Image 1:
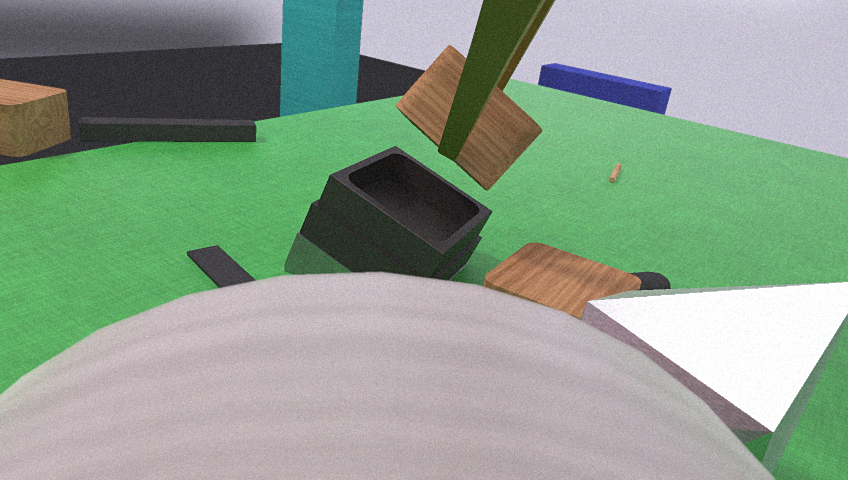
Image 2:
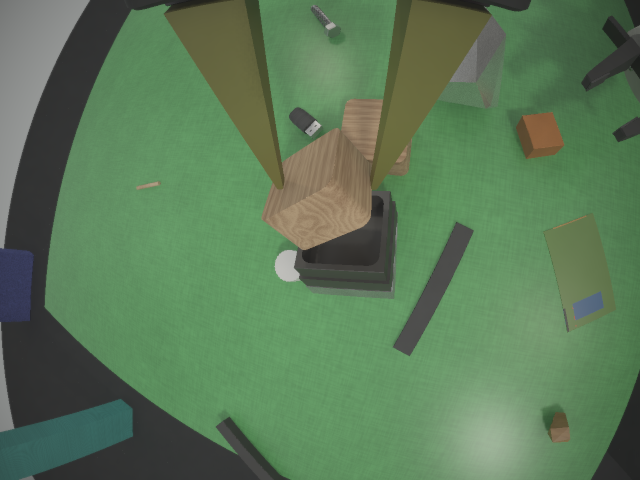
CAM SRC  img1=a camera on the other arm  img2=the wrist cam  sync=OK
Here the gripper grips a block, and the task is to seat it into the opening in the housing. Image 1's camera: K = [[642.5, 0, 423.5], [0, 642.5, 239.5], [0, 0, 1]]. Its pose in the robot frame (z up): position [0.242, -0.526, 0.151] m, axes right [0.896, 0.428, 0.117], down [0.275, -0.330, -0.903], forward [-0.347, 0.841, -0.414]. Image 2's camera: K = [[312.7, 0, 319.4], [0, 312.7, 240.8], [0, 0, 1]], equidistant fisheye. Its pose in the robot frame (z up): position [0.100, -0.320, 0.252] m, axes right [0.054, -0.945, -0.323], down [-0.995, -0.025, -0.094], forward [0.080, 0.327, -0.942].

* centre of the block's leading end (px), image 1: (443, 151)
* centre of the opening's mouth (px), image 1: (417, 193)
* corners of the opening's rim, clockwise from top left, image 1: (342, 176), (398, 151), (483, 208), (439, 245)
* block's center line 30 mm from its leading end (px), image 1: (488, 100)
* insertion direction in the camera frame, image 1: [-0.41, 0.76, 0.51]
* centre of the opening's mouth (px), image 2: (343, 228)
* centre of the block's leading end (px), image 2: (336, 205)
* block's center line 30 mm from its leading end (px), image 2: (303, 175)
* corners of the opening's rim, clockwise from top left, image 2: (313, 196), (384, 195), (378, 266), (300, 262)
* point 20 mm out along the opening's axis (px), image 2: (336, 213)
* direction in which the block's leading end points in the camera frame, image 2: [0.65, 0.52, 0.56]
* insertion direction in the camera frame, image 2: [0.29, 0.43, 0.86]
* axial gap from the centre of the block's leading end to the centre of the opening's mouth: 26 mm
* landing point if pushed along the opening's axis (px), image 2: (345, 225)
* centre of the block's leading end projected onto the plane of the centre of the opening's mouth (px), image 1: (419, 197)
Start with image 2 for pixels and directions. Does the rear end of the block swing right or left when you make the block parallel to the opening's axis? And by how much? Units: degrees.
right, 18°
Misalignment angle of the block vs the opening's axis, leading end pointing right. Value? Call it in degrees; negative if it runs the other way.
18
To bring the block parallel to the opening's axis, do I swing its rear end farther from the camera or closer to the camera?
closer
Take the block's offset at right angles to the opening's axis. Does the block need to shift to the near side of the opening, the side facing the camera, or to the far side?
near
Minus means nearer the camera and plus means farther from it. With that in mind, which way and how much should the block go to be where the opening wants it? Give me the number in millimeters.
-1 mm
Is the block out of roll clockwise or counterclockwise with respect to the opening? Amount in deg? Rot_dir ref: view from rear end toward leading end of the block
counterclockwise, 8°
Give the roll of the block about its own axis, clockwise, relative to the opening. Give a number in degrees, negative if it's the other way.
-8
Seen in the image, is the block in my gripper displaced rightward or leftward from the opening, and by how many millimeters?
Rightward, 2 mm
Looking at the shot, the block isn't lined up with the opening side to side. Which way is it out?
Right
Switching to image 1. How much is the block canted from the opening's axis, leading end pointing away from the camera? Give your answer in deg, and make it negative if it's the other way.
-24
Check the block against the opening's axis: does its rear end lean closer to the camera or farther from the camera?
farther
